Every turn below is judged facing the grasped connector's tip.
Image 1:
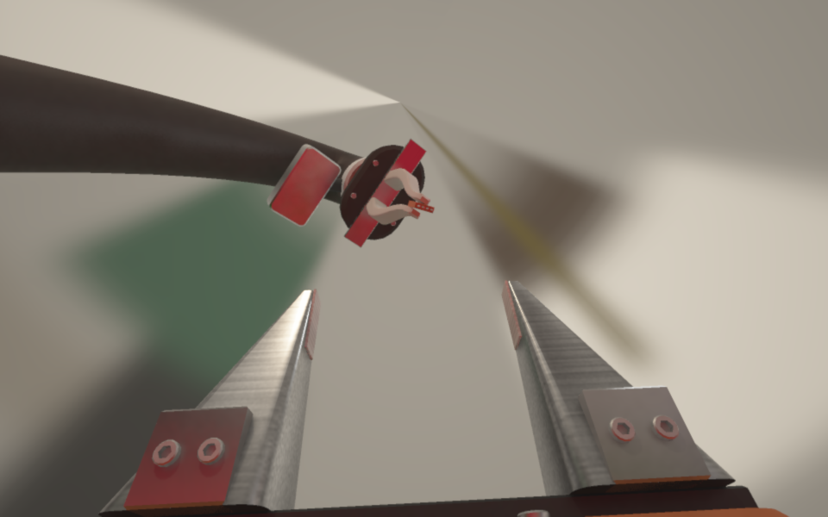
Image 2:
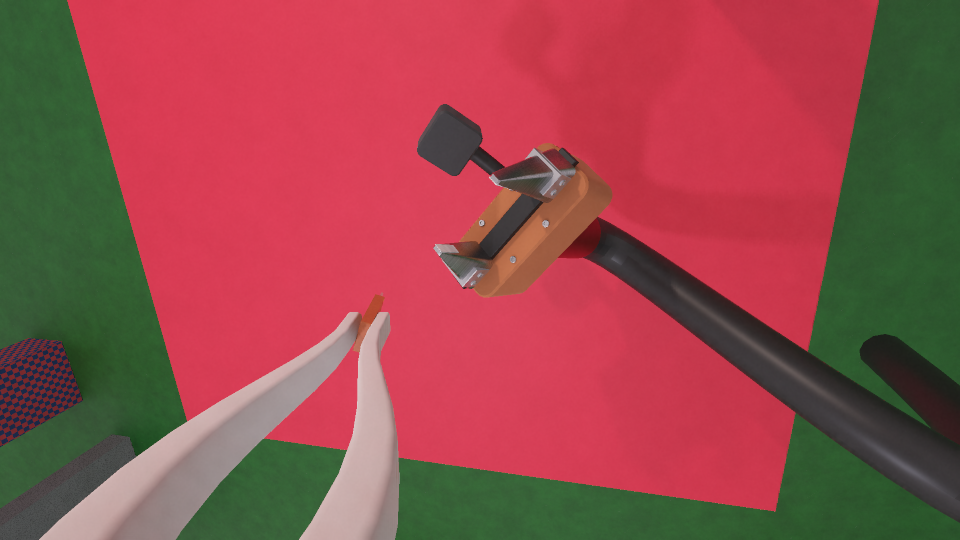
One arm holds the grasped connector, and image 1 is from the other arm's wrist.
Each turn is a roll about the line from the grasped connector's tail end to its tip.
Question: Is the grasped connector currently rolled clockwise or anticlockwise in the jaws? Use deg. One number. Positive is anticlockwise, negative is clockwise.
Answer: 19
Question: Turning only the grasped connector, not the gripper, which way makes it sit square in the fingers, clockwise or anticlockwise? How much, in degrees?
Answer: clockwise, 19 degrees
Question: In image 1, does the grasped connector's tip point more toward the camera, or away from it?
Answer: toward
